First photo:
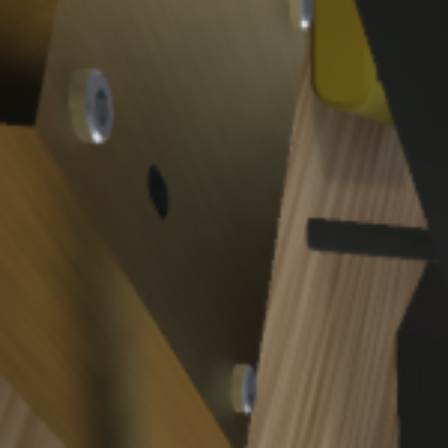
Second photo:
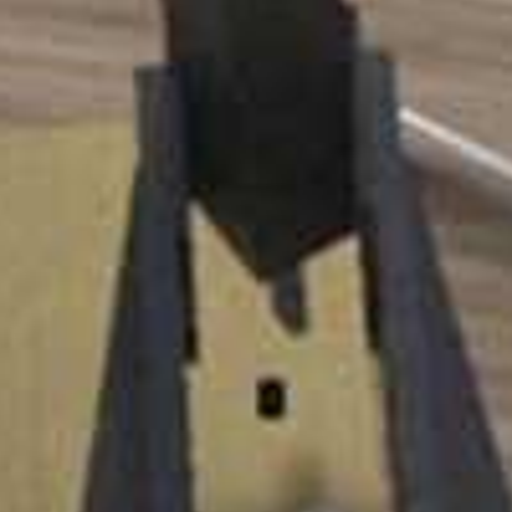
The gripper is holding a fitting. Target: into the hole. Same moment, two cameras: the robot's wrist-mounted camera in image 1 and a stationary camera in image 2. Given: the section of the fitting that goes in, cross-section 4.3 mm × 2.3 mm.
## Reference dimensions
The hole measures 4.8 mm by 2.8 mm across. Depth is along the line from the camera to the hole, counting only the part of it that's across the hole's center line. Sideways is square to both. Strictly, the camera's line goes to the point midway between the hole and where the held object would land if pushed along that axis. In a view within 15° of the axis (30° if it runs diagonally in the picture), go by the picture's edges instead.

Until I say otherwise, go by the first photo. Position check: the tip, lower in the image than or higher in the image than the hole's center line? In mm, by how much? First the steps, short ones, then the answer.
Tip at (311, 234), hole at (158, 191)
Gap along the axis ≈ 11.9 mm
Pushed straight in, it lands at (153, 219)
Its miss has a component of 28.3 px down in the image
Scale that way ≈ 14.32 px/mm
Offset = 28.3 / 14.32 = 2.0 mm
Final answer: lower, 2.0 mm
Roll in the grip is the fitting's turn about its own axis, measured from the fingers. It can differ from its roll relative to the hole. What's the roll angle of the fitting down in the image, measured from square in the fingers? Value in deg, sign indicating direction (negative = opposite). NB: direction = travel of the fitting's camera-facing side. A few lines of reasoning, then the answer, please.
Across its tip, its midline runs from (311, 250) to (311, 218)
Square in the fingers, that would run from (309, 248) to (313, 220)
So it's rolled about 28° down in the image
Final answer: 28
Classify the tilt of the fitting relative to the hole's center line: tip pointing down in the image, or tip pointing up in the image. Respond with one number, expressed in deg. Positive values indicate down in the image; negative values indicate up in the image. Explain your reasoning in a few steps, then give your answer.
Tip at (311, 234)
10 mm back along its center line: (445, 246)
If it were straight, that would be at (444, 246)
The difference has a component of 0.1 px up in the image
At about 14.17 px/mm, that's 0.1 / 14.17 = 0.0 mm
Its back end leans asin(0.0 / 10) = 0° that way
Final answer: 0
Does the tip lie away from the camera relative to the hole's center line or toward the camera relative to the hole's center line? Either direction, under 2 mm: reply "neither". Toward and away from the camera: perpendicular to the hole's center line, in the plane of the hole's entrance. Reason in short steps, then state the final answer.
The first photo: tip at (311, 234), hole at (158, 191)
The second photo: tip at (291, 319), hole at (271, 398)
Let g be the gap along the axis, d the offset away from the first photo's camera, and s the offset downward in the first photo
s ≈ 2.0 mm
In the first photo it looks 10.8 mm out along the axis: 0.95 g + 0.32 d = 10.8
In the second photo it looks 6.5 mm out along the axis: 0.56 g + 0.72 d + 0.41 s = 6.5
Solving: g = 11.8 mm, d = -1.3 mm
Final answer: neither
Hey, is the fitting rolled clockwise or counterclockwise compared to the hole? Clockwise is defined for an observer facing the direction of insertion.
counterclockwise
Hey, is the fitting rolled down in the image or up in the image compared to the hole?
down
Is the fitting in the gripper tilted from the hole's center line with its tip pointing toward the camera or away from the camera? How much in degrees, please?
toward, 2°
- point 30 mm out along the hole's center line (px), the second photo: (251, 194)
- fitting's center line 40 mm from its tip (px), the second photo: (253, 14)
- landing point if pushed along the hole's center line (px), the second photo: (298, 396)
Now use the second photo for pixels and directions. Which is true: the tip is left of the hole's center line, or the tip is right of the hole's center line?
right
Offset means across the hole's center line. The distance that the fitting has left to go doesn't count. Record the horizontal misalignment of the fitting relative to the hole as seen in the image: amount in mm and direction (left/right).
2.4 mm right
